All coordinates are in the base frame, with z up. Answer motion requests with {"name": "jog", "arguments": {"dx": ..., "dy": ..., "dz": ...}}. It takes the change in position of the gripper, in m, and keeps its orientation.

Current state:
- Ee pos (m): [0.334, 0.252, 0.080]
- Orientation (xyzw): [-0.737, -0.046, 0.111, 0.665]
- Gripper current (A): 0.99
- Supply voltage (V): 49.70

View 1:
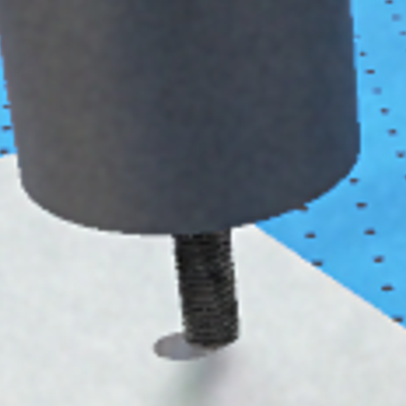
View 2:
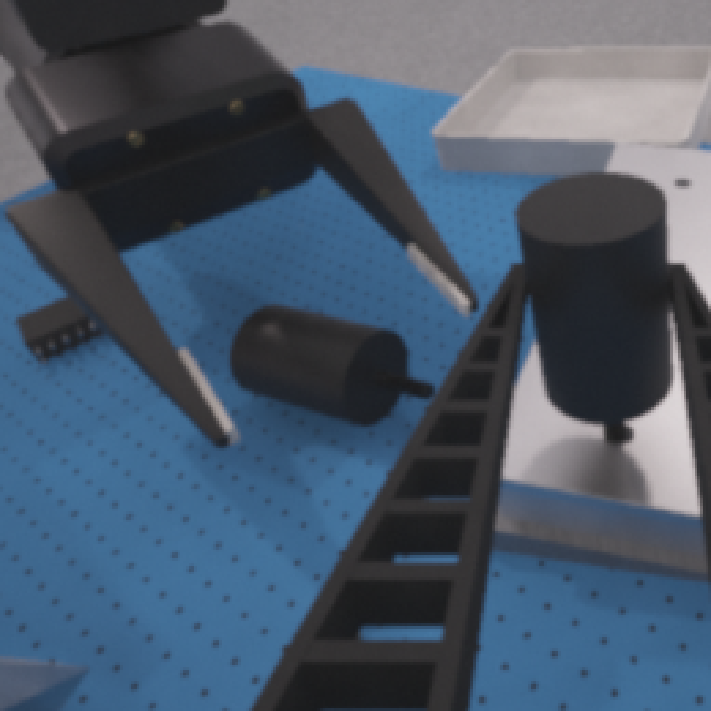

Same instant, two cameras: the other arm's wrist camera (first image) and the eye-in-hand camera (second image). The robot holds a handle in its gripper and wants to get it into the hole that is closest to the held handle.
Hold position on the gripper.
{"name": "jog", "arguments": {"dx": 0.000, "dy": 0.000, "dz": 0.000}}

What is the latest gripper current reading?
0.99 A
